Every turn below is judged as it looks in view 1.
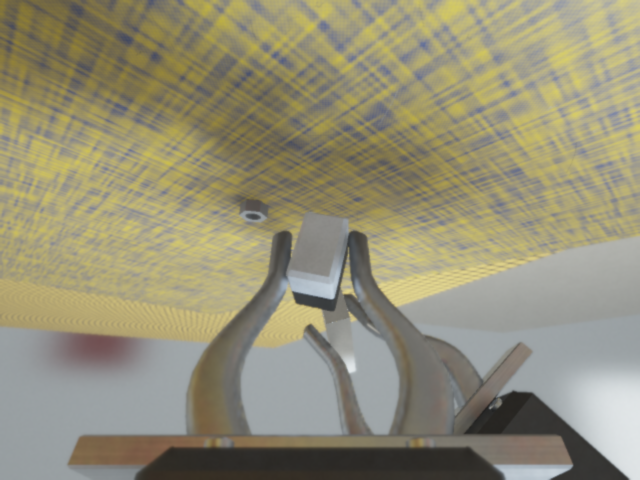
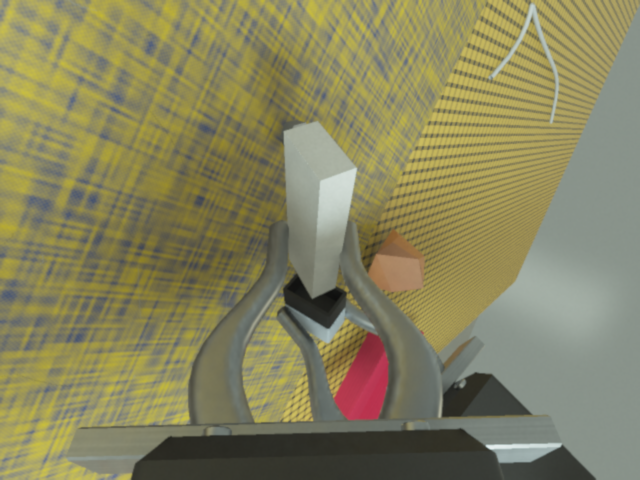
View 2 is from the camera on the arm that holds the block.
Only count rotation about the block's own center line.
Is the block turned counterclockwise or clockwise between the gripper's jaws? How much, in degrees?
clockwise, 27.2°
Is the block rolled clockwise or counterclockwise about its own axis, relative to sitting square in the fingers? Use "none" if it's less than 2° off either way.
clockwise
